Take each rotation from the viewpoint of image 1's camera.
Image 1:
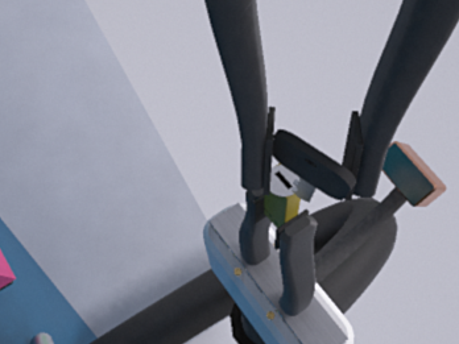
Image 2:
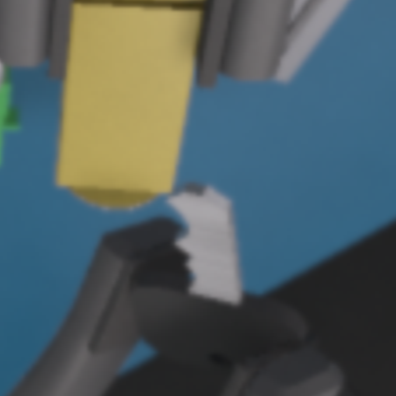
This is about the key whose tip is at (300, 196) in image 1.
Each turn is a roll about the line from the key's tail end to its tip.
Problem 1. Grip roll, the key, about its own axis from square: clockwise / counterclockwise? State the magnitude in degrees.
clockwise, 31 degrees

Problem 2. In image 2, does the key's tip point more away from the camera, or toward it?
toward
